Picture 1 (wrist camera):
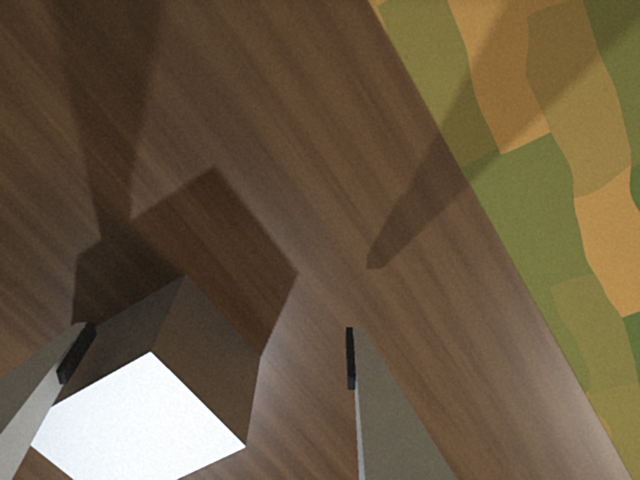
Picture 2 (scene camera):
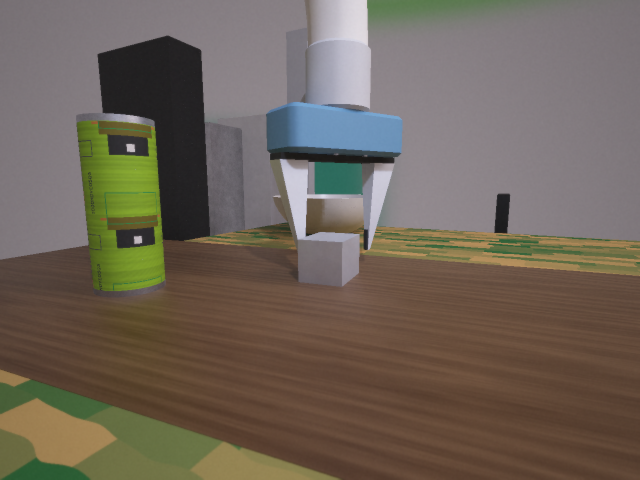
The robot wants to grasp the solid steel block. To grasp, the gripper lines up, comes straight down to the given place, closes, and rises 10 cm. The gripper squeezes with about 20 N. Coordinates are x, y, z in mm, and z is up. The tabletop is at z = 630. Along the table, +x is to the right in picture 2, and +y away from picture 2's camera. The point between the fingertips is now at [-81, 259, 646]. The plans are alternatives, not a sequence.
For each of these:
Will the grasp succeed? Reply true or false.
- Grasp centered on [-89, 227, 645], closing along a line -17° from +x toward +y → true
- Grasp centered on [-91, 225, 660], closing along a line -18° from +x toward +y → true
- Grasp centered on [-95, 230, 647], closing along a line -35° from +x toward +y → true
